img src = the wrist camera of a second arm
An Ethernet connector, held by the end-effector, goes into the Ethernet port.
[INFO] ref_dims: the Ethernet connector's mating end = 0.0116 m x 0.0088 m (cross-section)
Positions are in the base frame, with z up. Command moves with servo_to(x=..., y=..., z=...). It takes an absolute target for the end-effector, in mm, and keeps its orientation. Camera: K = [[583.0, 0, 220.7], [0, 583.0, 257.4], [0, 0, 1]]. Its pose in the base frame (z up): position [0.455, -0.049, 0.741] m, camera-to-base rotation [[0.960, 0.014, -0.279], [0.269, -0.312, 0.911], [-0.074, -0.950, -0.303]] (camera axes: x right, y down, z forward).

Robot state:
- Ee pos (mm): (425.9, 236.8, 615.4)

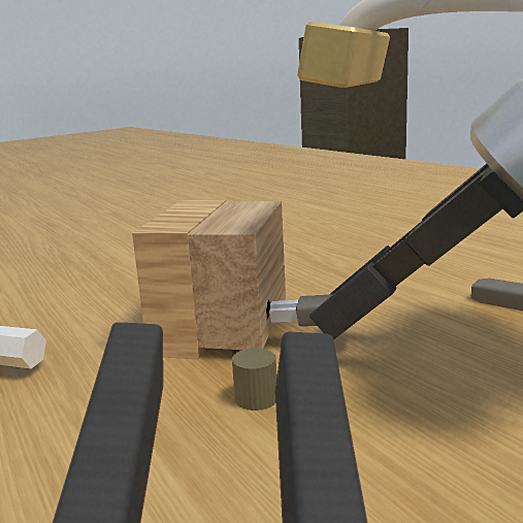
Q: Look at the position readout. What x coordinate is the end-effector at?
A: 425.9 mm
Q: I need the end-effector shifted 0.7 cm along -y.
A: servo_to(x=425.9, y=229.8, z=615.4)
